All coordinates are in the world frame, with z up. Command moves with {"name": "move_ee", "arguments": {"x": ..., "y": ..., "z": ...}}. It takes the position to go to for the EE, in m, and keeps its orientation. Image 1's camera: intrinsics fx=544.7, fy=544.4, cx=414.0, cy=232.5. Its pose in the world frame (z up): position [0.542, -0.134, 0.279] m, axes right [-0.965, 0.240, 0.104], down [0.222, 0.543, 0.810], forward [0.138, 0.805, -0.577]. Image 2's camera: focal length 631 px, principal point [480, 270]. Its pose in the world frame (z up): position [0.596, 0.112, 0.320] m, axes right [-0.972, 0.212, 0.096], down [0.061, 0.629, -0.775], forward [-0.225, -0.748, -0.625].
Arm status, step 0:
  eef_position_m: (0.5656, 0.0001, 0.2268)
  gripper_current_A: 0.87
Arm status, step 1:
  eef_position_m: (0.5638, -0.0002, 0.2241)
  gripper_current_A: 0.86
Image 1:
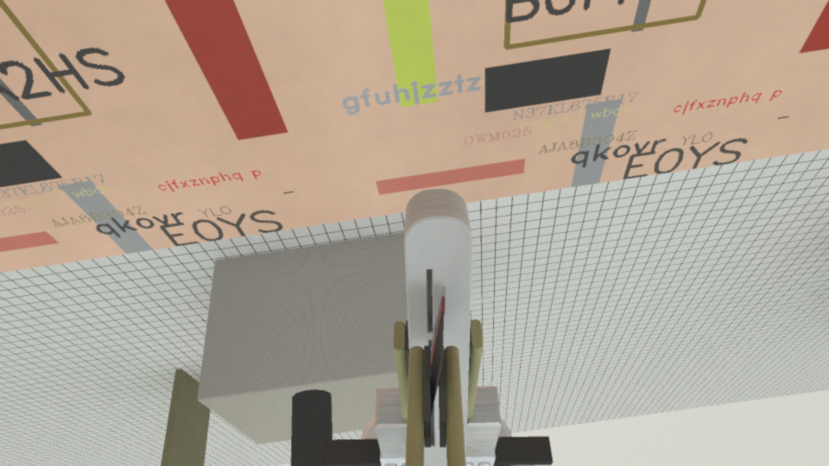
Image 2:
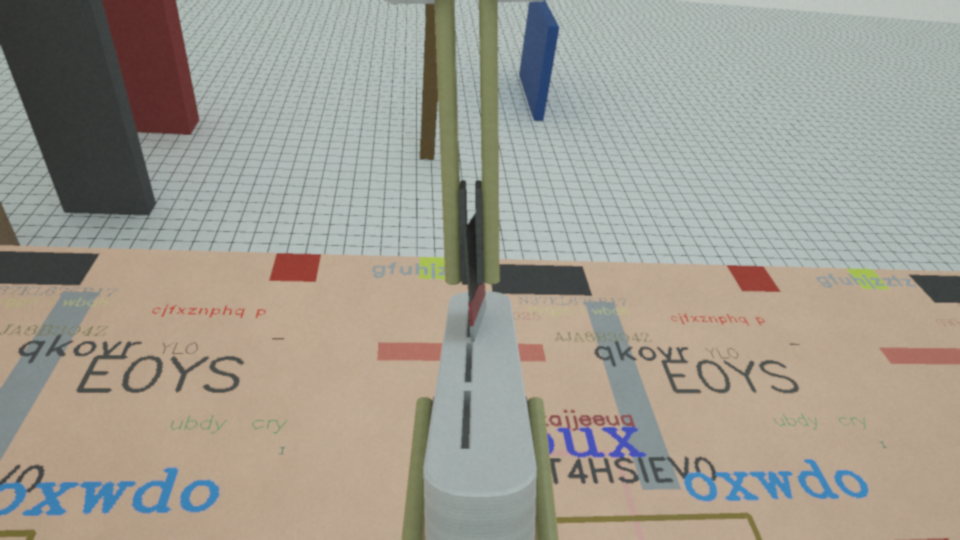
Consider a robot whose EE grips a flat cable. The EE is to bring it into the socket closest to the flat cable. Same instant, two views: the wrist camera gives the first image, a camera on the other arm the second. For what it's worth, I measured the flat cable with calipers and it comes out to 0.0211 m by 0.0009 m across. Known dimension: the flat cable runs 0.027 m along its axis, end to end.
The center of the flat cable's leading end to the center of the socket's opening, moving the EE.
{"name": "move_ee", "arguments": {"x": 0.5651, "y": -0.0038, "z": 0.2215}}
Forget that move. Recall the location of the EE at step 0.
(0.5656, 0.0001, 0.2268)
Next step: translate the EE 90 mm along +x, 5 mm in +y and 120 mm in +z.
{"name": "move_ee", "arguments": {"x": 0.6538, "y": 0.0048, "z": 0.3441}}
